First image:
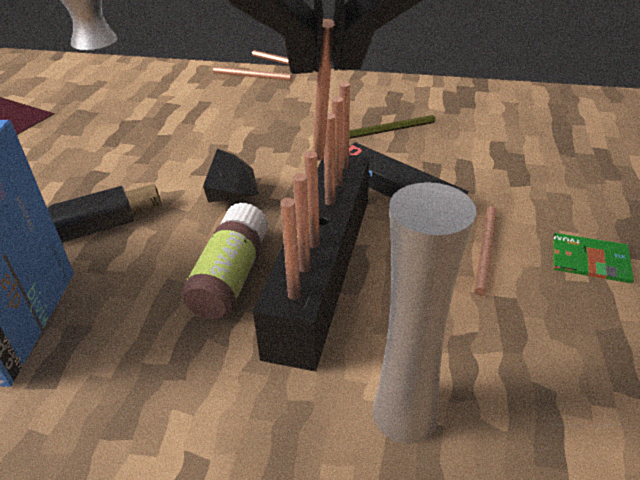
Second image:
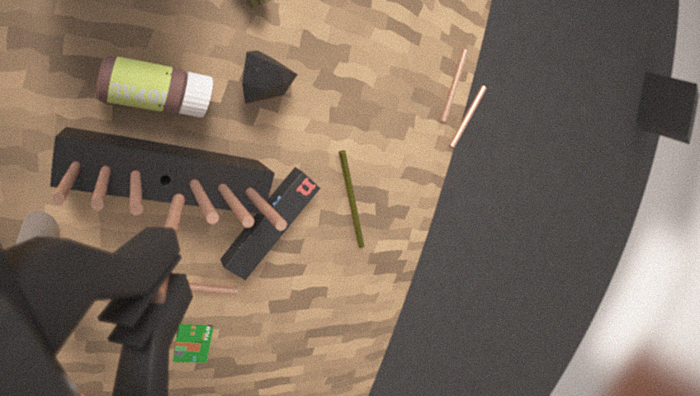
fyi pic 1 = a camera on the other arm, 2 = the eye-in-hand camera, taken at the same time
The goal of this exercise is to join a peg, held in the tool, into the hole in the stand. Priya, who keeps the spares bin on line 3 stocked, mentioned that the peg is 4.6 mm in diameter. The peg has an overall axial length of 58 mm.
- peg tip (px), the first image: [318, 155]
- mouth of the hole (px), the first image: [322, 221]
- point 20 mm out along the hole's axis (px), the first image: [321, 182]
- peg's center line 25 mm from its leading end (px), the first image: [321, 106]
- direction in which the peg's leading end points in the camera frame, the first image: [-0.05, 0.59, 0.81]
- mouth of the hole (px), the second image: [165, 180]
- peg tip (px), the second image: [178, 199]
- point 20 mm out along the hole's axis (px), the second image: [169, 194]
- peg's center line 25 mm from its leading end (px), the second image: [170, 231]
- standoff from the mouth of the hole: 30.3 mm
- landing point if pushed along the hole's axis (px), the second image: [171, 177]
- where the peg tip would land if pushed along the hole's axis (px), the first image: [319, 217]

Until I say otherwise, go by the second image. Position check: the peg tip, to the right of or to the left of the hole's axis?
right

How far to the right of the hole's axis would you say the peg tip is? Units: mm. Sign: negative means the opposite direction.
3.0

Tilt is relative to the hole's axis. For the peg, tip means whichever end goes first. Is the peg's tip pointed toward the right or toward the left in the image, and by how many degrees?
Toward the right, 15°

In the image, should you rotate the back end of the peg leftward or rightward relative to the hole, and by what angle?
Rightward, 15°

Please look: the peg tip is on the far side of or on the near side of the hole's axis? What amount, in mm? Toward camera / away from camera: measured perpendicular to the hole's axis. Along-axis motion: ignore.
0.4 mm to the near side
